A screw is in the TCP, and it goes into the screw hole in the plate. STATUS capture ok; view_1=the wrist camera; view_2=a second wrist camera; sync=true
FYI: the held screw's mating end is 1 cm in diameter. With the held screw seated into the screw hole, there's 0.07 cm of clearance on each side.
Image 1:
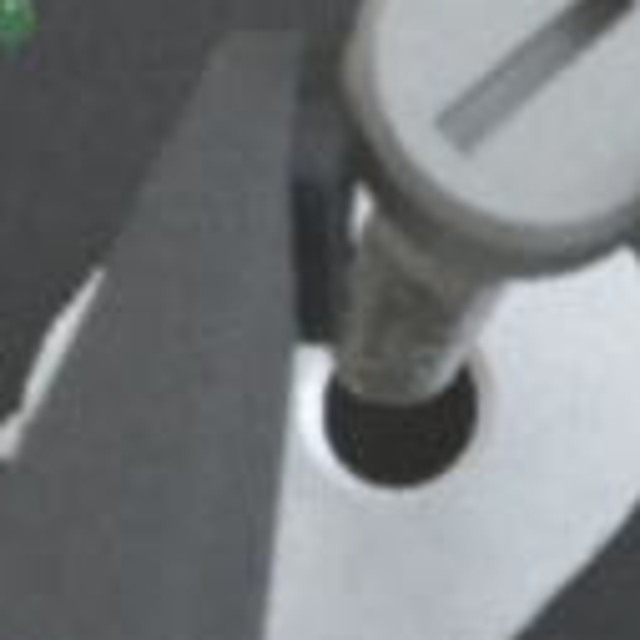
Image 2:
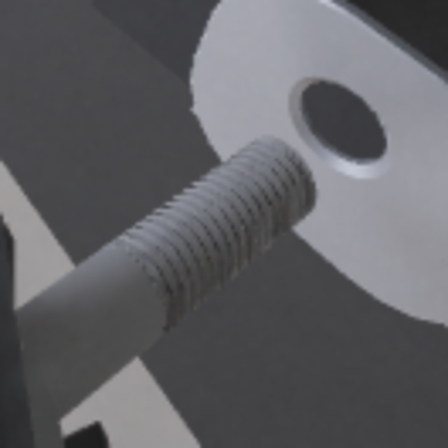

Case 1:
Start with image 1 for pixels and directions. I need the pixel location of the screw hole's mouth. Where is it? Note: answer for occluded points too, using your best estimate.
(398, 403)
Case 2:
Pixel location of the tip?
(393, 333)
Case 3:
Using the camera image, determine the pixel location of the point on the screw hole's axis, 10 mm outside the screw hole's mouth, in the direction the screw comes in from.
(391, 367)
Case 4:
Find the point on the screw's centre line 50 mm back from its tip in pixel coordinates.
(529, 77)
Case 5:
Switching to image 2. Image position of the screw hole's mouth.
(338, 127)
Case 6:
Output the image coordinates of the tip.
(282, 175)
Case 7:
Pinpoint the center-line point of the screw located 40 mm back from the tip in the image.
(37, 363)
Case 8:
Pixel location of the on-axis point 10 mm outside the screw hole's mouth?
(297, 179)
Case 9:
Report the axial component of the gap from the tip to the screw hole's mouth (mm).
10 mm
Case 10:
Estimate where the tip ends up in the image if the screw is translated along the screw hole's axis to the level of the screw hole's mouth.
(323, 126)
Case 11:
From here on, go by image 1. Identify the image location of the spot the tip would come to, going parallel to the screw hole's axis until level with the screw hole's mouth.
(400, 370)
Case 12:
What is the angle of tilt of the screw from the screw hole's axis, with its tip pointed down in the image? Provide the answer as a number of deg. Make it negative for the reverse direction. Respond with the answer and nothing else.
0
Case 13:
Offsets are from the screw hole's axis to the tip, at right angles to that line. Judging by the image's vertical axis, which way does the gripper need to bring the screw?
Down
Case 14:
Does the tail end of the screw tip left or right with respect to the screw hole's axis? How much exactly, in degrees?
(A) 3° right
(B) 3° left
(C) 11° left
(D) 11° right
D
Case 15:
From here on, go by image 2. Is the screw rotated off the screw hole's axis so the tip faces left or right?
Right
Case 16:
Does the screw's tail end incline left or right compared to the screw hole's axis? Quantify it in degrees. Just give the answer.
Left, 9°
